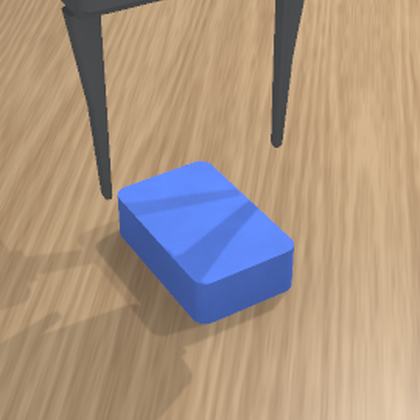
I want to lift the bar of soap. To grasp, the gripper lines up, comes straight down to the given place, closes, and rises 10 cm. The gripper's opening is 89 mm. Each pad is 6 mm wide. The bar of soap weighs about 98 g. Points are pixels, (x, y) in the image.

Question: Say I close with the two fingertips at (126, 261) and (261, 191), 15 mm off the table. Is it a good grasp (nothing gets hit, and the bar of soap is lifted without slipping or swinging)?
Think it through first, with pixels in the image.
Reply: Way in: clear.
The fingers overlap it by 10 mm from their tips.
Width at the pads: 56 mm
Once gripped, the pads press on it about 10° from head-on.
Weight: about 98 g
Center of mass: (202, 237), 7 mm horizontally from the middle of where it's gripped
The pads can hold that.
Answer: Yes.
